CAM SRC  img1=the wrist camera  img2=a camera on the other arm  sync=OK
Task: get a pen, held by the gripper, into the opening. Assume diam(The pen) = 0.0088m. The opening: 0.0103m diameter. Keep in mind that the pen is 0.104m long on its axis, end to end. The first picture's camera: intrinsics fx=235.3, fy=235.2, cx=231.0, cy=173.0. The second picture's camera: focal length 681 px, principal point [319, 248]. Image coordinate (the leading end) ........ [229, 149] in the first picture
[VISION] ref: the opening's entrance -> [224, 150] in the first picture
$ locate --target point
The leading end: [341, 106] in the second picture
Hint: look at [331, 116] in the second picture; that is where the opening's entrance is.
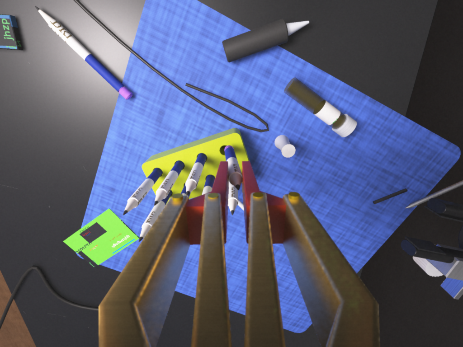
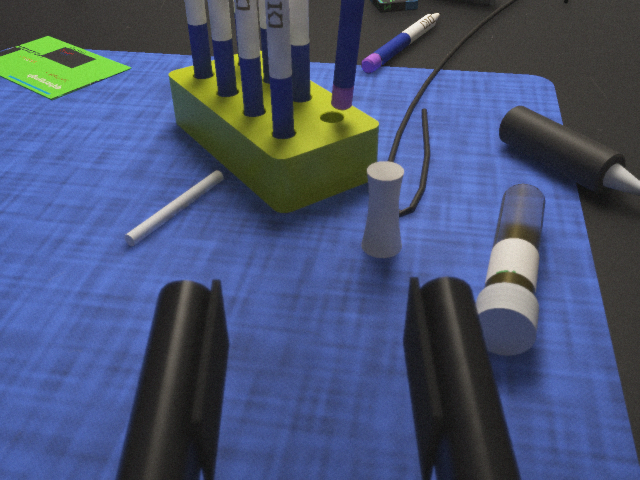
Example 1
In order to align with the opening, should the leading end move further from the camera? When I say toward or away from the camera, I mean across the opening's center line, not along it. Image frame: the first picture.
Yes
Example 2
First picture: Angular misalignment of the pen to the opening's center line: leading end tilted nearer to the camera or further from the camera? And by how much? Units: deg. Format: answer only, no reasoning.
5° further
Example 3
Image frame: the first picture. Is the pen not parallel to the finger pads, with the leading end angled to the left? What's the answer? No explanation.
Yes
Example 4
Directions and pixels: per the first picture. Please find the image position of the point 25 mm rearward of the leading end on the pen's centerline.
[230, 155]
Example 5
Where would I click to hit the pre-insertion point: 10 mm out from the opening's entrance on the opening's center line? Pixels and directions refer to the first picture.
[224, 153]
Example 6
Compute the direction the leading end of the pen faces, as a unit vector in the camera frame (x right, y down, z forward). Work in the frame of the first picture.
[-0.06, -0.30, 0.95]
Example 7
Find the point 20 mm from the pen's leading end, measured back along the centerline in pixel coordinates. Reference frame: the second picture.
[346, 61]
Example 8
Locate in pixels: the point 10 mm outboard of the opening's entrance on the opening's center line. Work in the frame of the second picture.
[331, 95]
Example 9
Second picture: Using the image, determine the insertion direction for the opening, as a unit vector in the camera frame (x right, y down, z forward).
[0.01, 0.79, 0.61]
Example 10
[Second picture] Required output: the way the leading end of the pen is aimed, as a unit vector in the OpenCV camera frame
[-0.08, 0.76, 0.64]
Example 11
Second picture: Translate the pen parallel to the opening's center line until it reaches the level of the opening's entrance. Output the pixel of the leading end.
[341, 120]
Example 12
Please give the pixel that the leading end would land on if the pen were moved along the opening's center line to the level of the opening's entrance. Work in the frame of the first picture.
[229, 147]
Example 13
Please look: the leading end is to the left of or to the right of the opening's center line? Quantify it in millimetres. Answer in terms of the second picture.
3.9 mm right
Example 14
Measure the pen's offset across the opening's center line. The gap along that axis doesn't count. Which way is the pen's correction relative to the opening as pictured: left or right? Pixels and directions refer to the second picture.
Left
